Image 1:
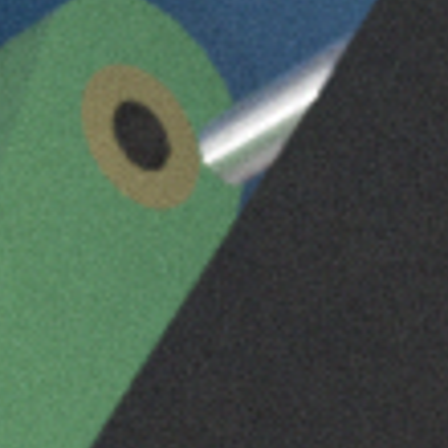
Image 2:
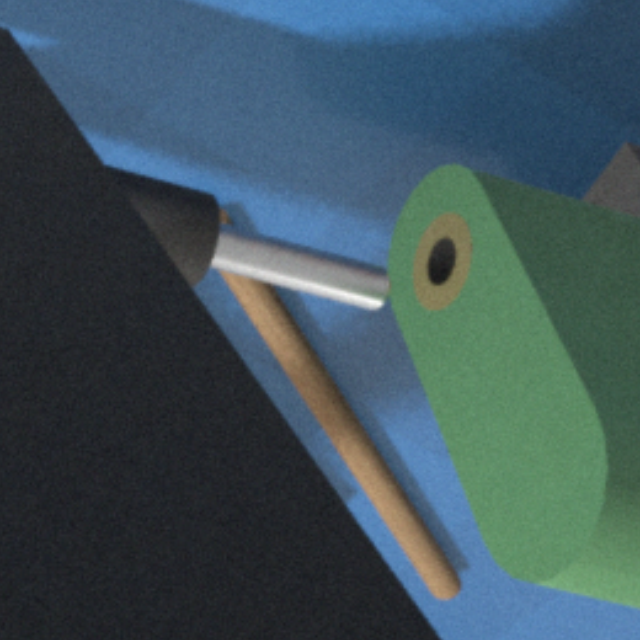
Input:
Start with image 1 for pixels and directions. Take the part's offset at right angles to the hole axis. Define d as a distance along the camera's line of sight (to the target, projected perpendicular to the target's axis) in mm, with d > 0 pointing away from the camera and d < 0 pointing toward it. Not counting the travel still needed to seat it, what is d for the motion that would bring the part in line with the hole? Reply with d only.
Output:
5.7
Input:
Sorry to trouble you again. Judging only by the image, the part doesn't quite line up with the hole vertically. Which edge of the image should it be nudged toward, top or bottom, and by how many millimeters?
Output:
Top, 3.4 mm
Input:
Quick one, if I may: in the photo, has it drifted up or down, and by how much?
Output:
Down, 3.4 mm
